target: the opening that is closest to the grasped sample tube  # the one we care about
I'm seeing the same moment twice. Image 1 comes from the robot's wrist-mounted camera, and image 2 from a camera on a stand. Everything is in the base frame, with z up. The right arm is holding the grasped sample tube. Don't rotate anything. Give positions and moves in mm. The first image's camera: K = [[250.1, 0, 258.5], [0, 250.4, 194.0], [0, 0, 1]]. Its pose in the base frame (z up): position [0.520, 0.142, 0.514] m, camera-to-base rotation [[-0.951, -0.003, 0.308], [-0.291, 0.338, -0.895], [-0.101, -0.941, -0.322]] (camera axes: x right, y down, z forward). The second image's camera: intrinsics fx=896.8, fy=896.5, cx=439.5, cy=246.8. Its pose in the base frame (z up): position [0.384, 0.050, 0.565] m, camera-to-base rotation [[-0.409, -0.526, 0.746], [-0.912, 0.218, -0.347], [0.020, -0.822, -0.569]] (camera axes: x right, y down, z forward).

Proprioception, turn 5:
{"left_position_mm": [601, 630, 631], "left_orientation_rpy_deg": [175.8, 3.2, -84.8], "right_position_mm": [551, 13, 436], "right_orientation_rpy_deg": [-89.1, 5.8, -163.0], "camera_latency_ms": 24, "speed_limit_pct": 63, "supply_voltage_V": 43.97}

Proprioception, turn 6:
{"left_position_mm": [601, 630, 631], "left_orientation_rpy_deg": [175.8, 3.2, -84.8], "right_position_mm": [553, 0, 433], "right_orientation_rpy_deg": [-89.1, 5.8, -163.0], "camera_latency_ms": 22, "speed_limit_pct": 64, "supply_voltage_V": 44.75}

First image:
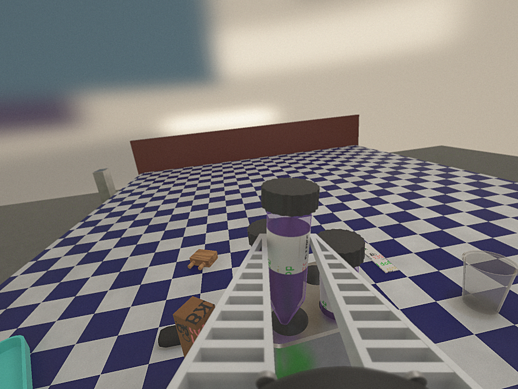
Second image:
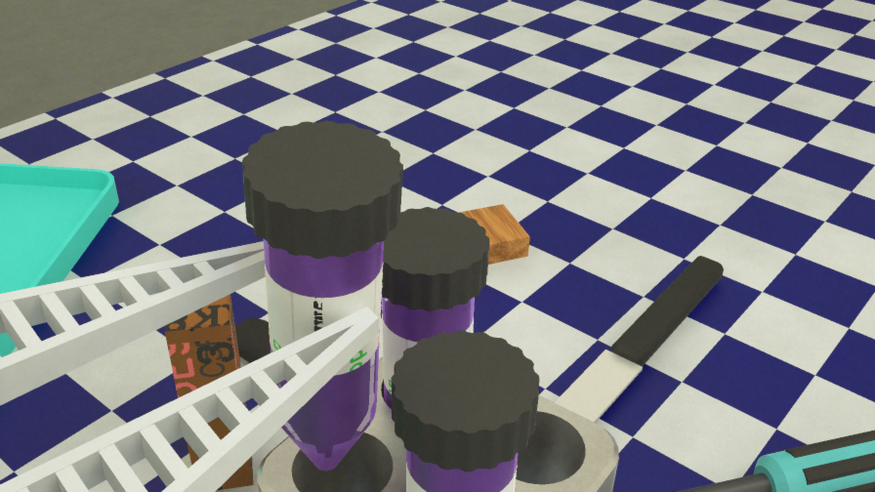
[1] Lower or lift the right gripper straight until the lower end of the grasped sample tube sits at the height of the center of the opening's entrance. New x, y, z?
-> [553, 0, 431]
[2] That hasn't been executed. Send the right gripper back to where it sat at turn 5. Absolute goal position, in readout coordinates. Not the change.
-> [551, 13, 436]
